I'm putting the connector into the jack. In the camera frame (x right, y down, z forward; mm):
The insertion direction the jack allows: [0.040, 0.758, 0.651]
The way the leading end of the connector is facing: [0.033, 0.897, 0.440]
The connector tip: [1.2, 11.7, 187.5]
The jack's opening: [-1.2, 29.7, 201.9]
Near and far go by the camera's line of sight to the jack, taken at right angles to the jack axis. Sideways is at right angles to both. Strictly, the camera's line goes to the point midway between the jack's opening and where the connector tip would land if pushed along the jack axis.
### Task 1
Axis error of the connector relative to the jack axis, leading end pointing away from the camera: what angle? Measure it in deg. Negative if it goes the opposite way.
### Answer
-15
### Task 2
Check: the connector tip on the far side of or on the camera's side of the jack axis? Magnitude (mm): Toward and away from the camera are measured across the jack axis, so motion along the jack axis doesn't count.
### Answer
Far side, 0.6 mm
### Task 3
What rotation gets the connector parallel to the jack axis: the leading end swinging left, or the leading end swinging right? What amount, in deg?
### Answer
Right, 1°
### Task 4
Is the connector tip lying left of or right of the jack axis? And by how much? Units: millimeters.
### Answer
Right, 3.4 mm
